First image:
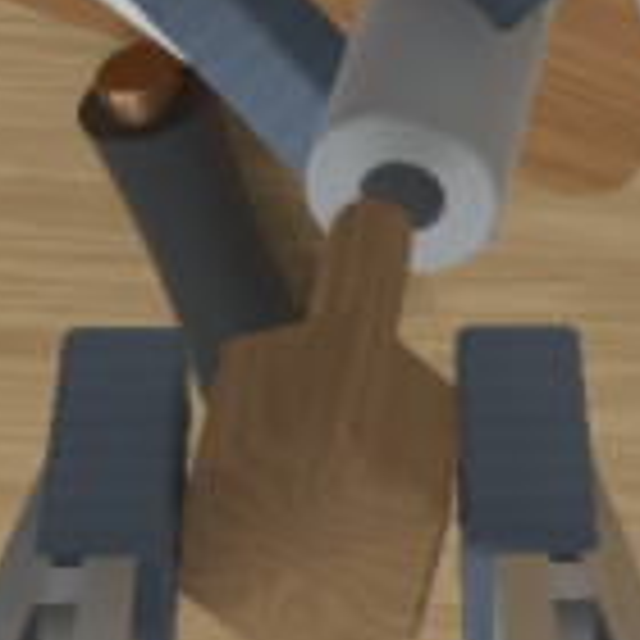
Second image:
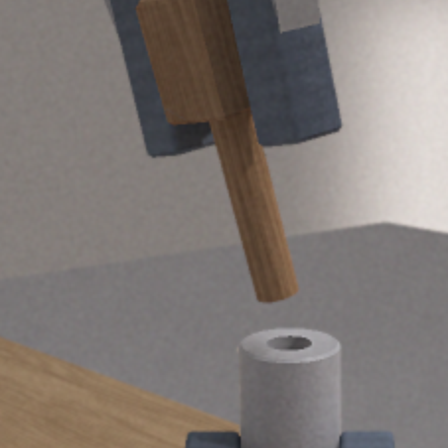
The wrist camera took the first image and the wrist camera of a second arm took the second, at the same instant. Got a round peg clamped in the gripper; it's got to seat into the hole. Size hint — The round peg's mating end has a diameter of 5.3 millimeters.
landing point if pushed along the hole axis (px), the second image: (278,348)
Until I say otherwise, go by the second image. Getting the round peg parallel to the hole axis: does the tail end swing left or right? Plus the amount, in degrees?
right, 13°
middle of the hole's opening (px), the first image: (402,197)
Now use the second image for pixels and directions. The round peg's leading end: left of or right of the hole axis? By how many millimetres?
left, 1.4 mm
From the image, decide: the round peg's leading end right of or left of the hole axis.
left
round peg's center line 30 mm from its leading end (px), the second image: (214,50)
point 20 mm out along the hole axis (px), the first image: (341,400)
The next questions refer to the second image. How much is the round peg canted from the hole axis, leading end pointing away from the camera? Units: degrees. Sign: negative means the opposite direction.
+4
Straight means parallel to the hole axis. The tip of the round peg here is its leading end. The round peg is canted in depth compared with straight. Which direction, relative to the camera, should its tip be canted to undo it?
Toward the camera
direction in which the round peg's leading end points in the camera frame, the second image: [0.23, 0.87, 0.45]
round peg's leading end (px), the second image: (277,293)
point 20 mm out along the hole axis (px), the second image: (288,185)
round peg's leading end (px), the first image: (371,236)
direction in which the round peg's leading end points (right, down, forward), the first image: [0.08, -0.49, 0.87]
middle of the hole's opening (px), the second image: (289,343)
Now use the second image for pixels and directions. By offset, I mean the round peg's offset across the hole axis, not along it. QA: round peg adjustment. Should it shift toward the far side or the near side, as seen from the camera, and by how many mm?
Far side, 2.0 mm
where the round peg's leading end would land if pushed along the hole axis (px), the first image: (392,168)
